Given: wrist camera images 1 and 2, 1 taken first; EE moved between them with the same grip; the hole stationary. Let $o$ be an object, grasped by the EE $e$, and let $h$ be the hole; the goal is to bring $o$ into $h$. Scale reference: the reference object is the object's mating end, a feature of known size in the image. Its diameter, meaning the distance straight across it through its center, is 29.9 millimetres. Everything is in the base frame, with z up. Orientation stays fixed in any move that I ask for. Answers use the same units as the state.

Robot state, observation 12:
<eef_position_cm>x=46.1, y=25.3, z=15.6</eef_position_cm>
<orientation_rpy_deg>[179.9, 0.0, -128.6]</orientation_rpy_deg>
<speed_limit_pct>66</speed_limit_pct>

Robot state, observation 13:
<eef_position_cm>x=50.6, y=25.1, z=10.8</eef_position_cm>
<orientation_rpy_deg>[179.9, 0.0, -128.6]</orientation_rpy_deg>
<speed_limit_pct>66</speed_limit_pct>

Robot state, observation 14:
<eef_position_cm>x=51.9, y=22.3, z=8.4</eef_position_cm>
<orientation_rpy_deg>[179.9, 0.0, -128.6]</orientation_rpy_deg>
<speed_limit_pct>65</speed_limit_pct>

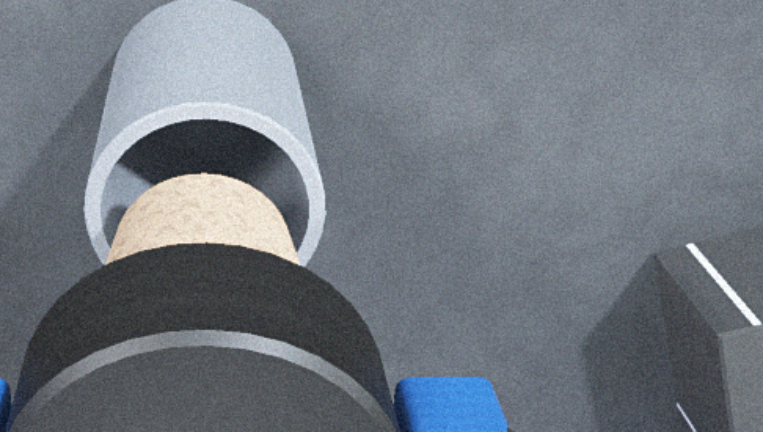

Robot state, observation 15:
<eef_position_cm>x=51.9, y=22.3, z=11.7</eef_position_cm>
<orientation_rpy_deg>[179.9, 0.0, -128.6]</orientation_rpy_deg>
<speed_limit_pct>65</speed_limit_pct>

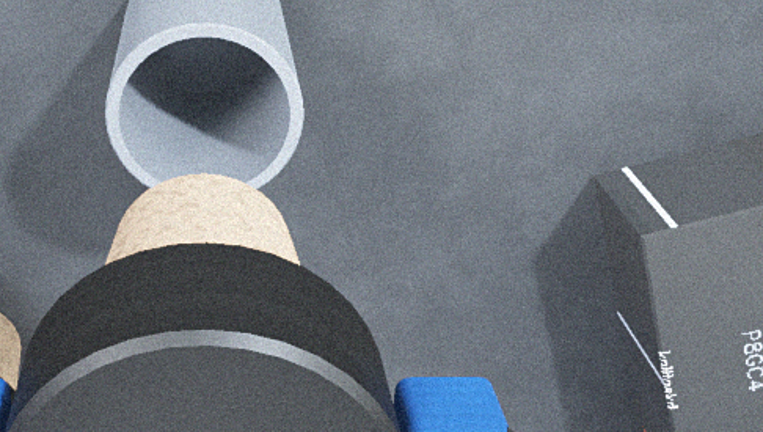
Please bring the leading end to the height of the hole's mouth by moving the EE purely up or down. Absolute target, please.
x=51.9, y=22.3, z=8.2
